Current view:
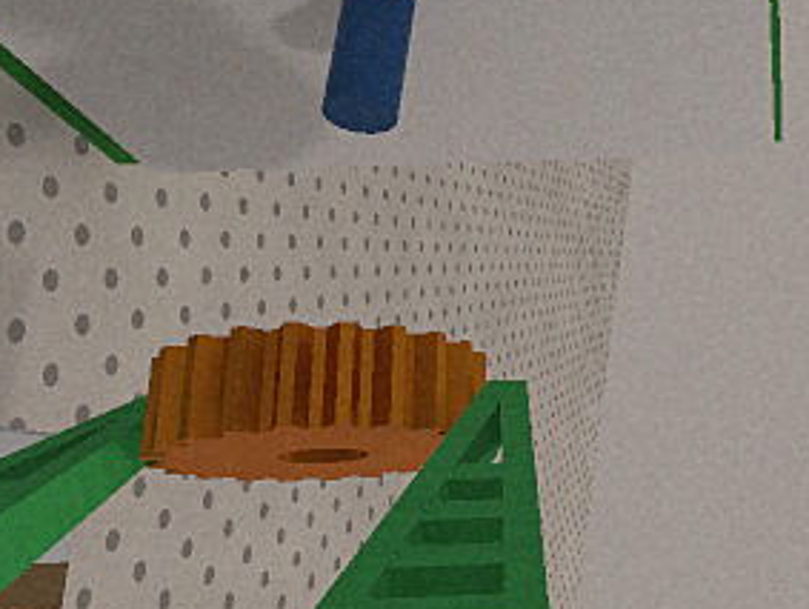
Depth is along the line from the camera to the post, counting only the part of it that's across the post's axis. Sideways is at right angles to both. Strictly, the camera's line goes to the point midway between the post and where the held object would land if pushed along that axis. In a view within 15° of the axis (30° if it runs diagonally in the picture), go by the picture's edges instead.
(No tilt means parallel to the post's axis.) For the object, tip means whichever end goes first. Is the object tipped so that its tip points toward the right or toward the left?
Its tip points toward the left.
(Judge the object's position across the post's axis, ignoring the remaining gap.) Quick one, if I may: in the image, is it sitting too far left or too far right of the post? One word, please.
right
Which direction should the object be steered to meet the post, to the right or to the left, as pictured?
It should be steered to the left.
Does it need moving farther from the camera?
No.
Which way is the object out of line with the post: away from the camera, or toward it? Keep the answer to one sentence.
It is out of line away from the camera.
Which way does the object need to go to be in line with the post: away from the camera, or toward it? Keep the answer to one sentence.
It needs to go toward the camera.
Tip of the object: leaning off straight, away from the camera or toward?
Toward
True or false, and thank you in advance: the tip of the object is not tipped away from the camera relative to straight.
True
